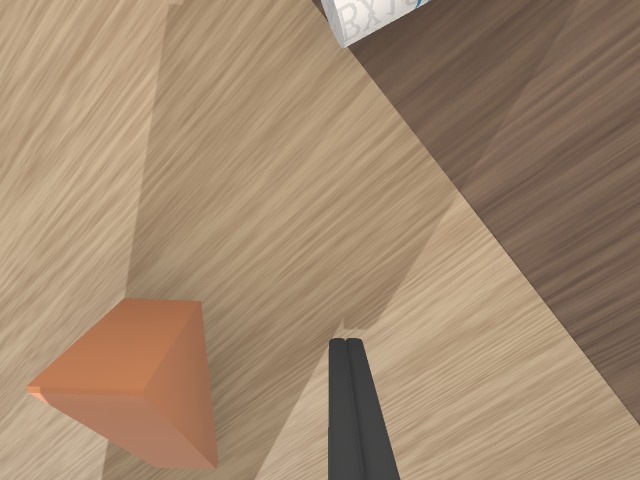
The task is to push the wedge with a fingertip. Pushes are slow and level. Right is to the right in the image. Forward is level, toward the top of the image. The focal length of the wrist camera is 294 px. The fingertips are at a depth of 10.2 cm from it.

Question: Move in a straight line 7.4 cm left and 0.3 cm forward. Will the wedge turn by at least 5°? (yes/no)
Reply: yes

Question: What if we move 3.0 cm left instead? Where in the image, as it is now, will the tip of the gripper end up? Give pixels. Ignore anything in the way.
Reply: (257, 350)

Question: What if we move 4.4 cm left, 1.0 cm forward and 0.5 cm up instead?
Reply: (208, 338)

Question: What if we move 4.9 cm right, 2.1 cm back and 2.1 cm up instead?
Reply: (505, 450)
